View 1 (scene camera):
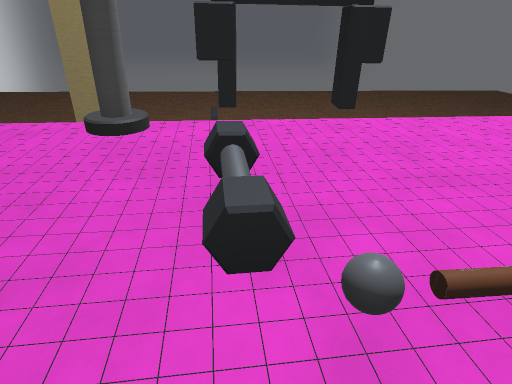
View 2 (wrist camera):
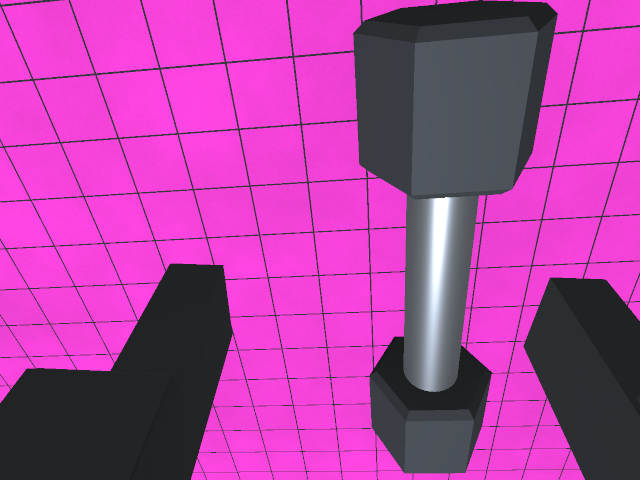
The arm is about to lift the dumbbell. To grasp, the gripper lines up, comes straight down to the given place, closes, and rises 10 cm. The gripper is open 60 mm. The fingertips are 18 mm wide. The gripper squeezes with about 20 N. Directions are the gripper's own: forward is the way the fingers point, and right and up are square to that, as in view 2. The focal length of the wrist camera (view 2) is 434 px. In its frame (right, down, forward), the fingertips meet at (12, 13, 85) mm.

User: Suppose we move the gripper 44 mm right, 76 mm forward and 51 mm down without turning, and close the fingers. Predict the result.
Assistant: It's held firmly, and lifts cleanly.

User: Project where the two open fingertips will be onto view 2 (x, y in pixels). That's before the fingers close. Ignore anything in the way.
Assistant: (388, 275) and (538, 280)

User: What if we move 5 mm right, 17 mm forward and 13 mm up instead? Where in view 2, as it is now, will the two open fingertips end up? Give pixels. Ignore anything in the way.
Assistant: (263, 201) and (549, 210)

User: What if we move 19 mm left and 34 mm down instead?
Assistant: (164, 403) and (413, 415)

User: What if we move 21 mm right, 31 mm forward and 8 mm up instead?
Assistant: (338, 194) and (586, 202)

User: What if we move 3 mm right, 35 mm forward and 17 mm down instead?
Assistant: (271, 265) and (482, 273)

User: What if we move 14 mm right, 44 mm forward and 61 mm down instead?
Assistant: (312, 349) and (481, 356)

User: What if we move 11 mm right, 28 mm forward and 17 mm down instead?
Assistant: (295, 282) and (518, 290)

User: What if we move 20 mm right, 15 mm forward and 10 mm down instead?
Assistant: (331, 295) and (587, 305)
